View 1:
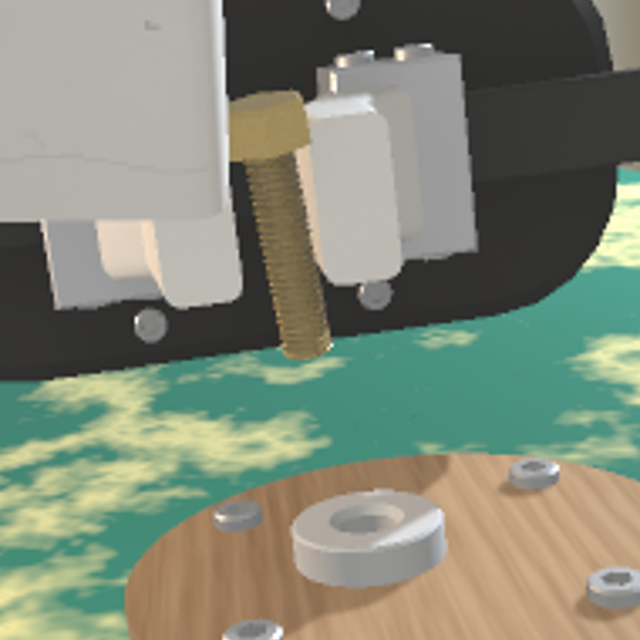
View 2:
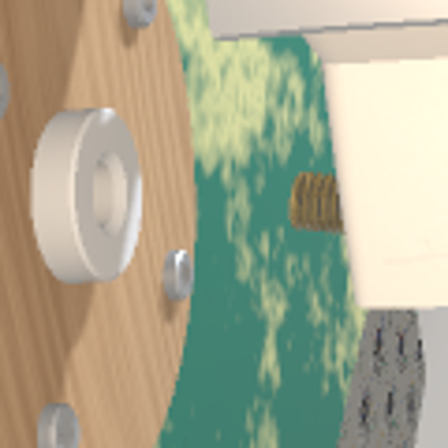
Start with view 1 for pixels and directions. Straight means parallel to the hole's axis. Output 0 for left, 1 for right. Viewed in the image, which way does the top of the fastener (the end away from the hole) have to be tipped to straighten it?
1
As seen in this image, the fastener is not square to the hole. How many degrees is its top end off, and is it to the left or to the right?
4 degrees, to the left
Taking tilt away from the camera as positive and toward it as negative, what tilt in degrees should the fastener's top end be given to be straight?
+7°
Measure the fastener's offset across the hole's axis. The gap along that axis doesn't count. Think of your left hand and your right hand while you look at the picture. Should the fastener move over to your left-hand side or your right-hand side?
It should move over to the right-hand side.
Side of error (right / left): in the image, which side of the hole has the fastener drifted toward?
Left
